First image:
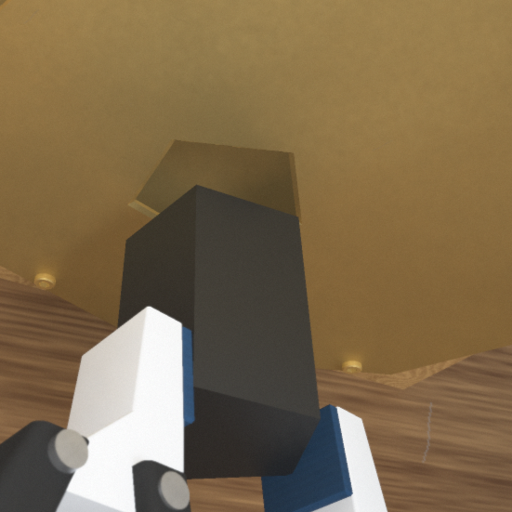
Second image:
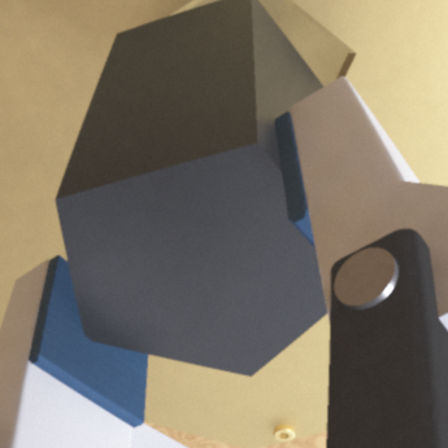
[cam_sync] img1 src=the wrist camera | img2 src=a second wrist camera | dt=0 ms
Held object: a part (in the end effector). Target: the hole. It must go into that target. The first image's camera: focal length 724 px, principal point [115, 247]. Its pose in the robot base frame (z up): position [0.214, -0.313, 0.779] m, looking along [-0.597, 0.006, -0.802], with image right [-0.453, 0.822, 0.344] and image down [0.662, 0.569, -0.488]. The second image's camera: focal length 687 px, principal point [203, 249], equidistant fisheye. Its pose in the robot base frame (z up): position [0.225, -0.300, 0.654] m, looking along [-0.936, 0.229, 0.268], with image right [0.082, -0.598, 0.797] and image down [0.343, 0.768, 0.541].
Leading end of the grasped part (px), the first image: [214, 246]
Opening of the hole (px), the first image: [219, 197]
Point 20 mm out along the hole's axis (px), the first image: [215, 281]
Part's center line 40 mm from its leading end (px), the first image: [216, 432]
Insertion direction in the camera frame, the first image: [0.11, -0.83, 0.55]
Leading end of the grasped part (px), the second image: [214, 92]
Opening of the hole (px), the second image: [243, 76]
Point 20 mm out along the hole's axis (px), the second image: [229, 131]
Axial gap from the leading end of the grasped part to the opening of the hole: 10 mm
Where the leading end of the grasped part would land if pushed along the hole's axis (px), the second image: [222, 69]
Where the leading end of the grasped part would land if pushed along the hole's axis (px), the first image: [216, 208]
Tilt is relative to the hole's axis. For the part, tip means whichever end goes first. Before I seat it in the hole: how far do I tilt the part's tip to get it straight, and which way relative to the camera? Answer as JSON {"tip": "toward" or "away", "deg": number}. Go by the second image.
{"tip": "away", "deg": 2}
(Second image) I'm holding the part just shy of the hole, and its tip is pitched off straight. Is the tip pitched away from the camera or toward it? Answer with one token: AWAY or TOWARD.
TOWARD
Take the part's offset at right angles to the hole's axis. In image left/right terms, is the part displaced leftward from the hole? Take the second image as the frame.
Yes
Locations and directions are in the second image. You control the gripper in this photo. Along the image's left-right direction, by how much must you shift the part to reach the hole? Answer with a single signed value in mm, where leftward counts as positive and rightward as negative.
-4 mm
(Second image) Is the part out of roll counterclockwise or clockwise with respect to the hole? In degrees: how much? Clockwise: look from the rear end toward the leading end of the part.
Clockwise, 16°
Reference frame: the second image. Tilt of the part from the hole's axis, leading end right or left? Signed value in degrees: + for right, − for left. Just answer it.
-7
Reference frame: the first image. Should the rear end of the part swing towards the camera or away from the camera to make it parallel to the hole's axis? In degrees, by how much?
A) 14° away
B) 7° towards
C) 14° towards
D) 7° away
D
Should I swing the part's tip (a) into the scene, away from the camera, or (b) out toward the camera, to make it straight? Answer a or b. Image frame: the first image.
b
